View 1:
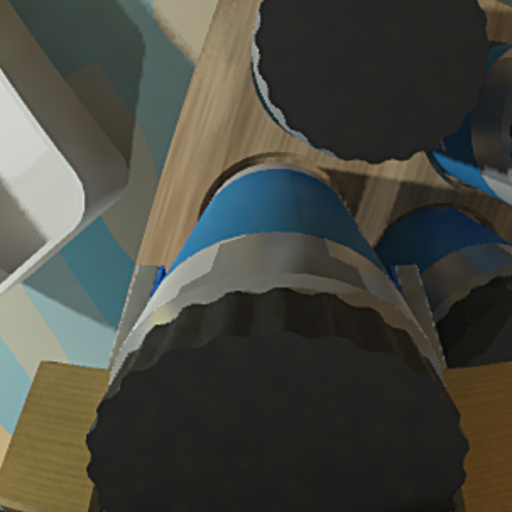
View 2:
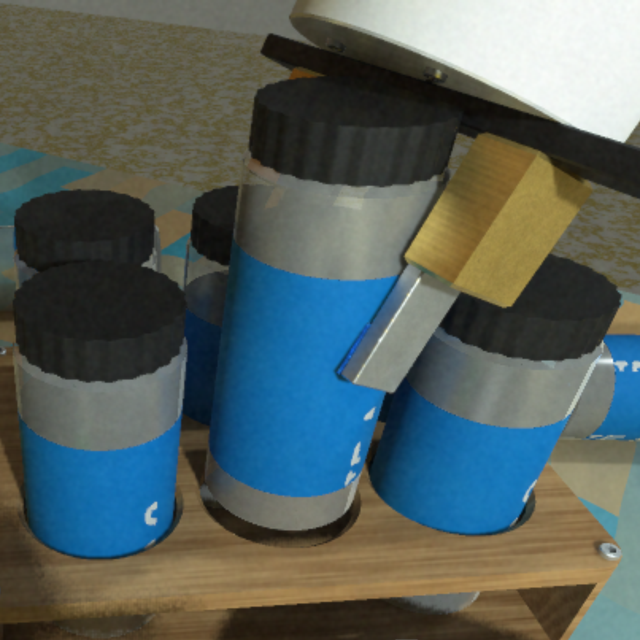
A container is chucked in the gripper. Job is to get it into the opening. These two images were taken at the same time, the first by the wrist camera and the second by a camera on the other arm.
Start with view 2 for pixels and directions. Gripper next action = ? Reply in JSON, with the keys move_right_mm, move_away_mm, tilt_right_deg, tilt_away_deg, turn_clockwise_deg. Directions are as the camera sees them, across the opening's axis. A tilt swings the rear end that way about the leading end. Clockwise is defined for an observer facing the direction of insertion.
{"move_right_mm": 0.0, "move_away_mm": 0.4, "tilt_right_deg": 0, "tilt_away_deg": 0, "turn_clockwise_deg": 0}
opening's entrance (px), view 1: (277, 231)
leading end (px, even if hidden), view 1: (277, 233)
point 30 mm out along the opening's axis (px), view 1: (278, 260)
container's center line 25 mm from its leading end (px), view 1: (277, 257)
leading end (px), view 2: (277, 483)
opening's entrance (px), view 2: (276, 488)
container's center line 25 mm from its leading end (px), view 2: (289, 422)
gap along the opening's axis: 2.9 mm
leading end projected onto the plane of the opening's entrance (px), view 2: (276, 489)
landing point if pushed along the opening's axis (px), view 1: (277, 231)
